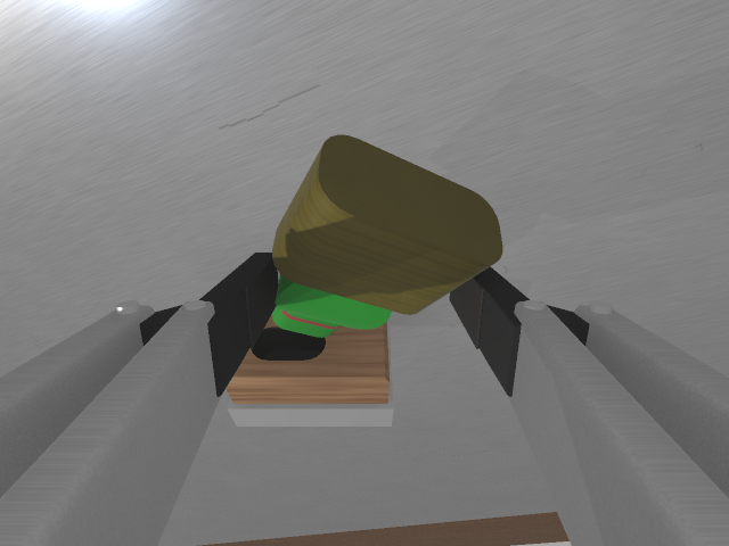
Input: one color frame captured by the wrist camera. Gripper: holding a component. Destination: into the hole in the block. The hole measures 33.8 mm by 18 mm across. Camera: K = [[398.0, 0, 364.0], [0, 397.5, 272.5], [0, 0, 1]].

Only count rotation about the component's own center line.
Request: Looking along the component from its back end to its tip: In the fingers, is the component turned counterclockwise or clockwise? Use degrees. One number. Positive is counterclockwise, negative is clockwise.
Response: -3.5
